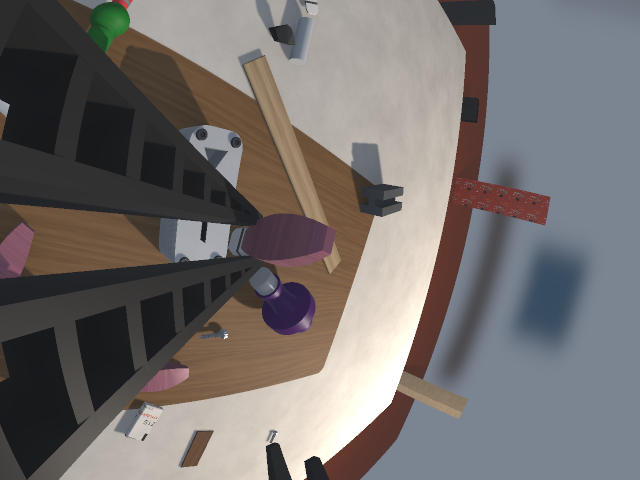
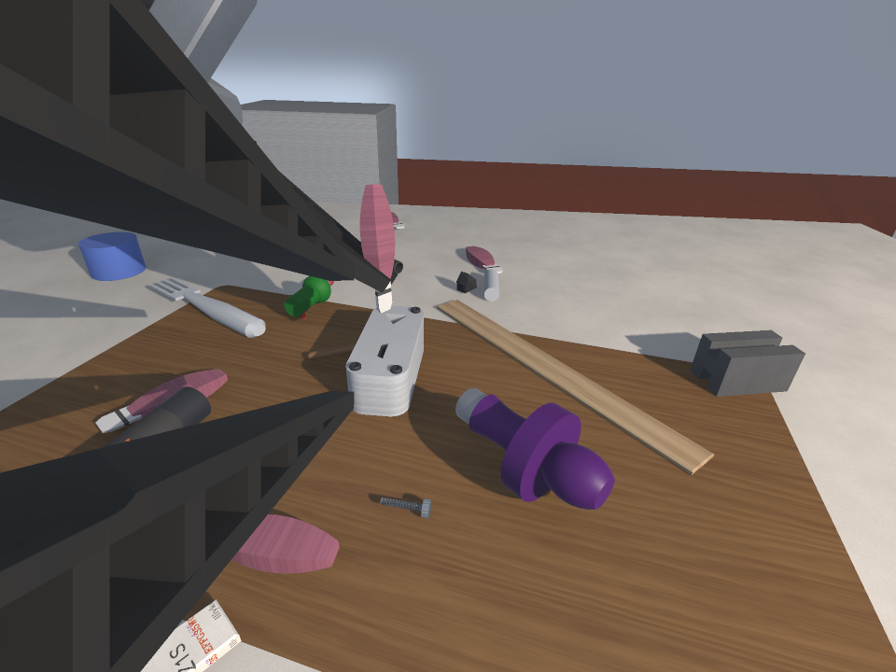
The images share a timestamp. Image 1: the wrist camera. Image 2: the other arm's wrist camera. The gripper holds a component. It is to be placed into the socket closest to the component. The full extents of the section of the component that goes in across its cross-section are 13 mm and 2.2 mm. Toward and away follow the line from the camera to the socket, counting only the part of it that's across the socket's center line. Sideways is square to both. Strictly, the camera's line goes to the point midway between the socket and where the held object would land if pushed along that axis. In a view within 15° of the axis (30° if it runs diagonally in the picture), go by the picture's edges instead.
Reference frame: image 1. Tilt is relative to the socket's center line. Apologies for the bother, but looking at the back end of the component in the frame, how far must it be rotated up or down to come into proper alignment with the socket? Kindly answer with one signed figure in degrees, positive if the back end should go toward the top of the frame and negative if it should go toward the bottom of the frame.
-11°
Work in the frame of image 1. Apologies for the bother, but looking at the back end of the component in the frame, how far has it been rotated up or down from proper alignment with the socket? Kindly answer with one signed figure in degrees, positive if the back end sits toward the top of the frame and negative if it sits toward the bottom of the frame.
+11°
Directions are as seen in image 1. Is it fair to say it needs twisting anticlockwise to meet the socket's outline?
Yes
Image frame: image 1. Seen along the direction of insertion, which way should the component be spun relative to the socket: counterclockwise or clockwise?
It should be spun counterclockwise.
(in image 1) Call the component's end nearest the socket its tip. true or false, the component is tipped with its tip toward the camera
false
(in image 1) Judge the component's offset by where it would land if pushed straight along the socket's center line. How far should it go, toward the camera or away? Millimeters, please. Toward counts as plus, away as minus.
+1.9 mm
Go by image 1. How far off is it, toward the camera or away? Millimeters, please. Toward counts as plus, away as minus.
-1.9 mm
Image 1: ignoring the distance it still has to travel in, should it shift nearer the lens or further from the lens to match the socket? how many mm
nearer the lens, 1.9 mm
